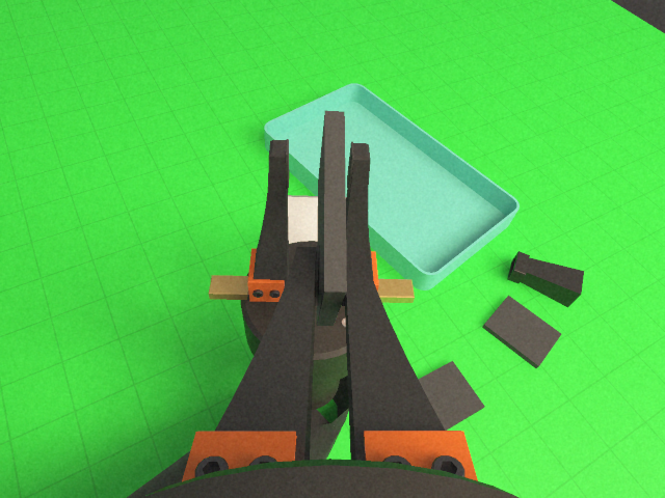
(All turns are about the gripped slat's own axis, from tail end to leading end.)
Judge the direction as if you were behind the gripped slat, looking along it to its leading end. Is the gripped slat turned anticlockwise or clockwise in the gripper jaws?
Clockwise

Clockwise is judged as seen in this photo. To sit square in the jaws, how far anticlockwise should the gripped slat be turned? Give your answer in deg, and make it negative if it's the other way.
+4

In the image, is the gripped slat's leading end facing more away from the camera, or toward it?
Away
